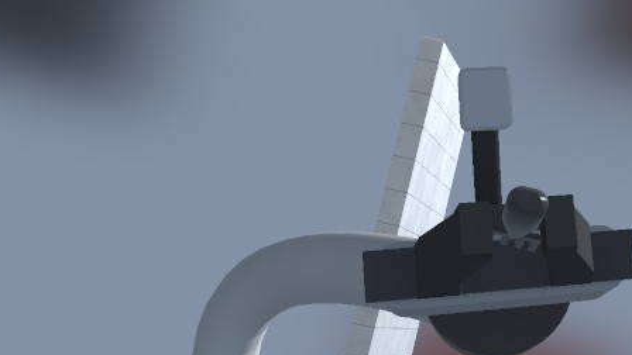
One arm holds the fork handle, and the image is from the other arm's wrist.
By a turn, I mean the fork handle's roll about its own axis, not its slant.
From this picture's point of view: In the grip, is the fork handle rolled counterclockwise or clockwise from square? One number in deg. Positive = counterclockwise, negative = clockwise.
-17

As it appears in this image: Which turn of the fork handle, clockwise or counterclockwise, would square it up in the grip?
counterclockwise

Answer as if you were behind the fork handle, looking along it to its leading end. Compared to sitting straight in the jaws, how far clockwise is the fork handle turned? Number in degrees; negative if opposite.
-17
